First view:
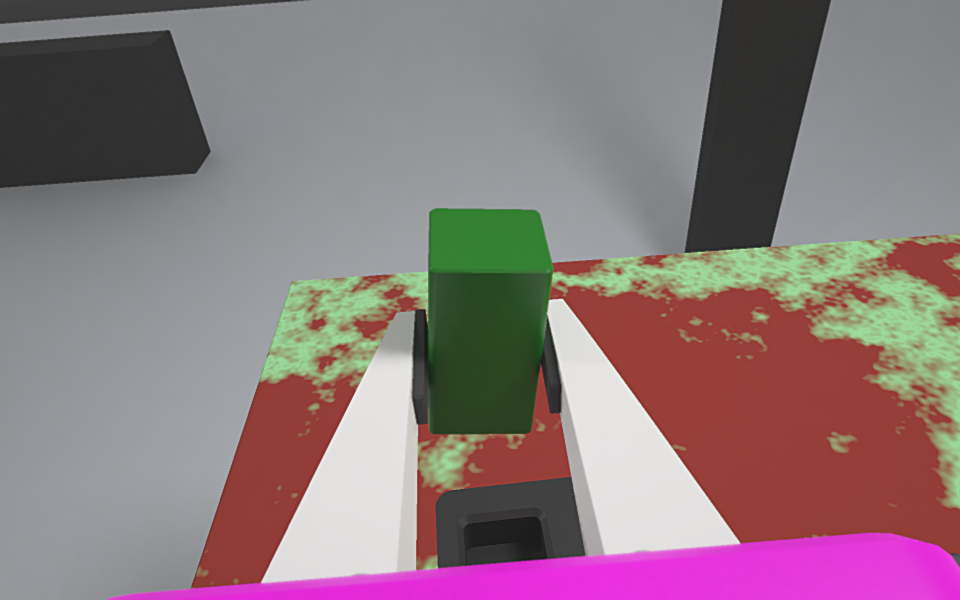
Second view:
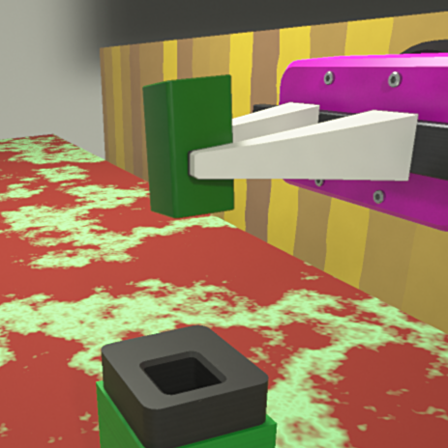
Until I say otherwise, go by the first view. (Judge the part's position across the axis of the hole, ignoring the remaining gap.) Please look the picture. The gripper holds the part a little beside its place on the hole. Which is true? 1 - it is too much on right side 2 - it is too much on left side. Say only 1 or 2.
2

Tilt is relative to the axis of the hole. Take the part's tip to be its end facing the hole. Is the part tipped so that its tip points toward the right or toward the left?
Its tip points toward the left.

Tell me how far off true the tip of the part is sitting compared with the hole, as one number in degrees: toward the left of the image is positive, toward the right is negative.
6°

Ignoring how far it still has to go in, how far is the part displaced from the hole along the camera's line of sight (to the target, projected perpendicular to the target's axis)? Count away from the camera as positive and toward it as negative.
-2 mm

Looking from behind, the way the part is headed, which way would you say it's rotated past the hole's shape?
Clockwise.
